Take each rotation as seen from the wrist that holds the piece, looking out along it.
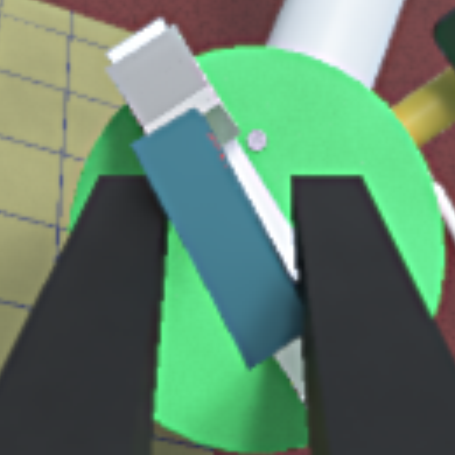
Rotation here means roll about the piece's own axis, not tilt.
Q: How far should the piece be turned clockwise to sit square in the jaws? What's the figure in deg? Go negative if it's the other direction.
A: 30
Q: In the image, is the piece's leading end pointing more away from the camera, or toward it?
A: away
